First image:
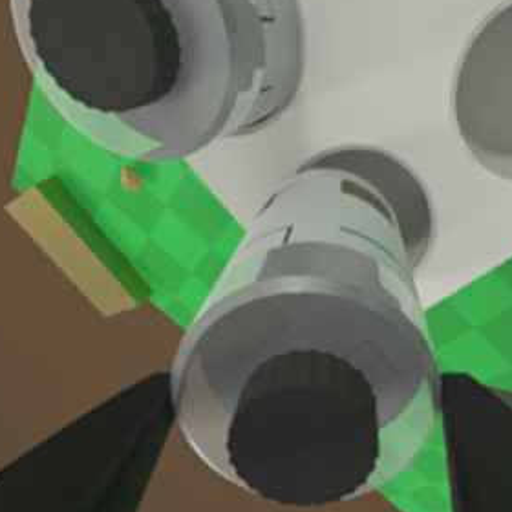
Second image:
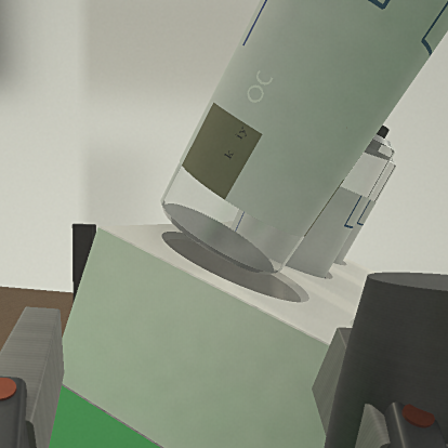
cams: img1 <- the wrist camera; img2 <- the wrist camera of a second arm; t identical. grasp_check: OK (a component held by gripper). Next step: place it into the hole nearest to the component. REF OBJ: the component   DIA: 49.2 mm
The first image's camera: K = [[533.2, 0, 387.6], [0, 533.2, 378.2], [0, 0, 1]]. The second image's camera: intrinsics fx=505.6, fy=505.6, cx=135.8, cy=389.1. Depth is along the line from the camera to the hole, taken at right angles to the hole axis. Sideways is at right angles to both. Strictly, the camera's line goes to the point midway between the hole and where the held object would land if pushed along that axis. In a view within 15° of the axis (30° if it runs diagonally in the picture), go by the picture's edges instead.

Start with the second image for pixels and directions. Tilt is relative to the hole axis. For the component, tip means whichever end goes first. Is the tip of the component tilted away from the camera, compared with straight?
Yes
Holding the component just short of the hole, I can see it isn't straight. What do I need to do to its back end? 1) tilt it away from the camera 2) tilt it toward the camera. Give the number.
1
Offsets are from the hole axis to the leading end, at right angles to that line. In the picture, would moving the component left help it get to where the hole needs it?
No
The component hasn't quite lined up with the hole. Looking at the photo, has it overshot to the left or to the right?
It has overshot to the left.
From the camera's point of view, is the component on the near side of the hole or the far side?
The far side.
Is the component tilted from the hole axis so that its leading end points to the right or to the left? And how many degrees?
Left, 7 deg
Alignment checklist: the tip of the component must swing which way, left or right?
right
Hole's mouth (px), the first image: (358, 227)
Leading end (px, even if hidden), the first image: (329, 242)
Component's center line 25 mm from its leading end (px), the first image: (326, 265)
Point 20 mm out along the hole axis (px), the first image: (351, 247)
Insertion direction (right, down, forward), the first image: [0.08, -0.55, 0.83]
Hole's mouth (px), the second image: (235, 264)
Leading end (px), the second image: (219, 237)
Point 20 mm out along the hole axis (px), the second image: (262, 208)
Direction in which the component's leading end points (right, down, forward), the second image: [-0.44, 0.73, 0.53]
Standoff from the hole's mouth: 5.3 mm
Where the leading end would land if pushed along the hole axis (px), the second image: (213, 251)
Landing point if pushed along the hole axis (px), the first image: (331, 237)
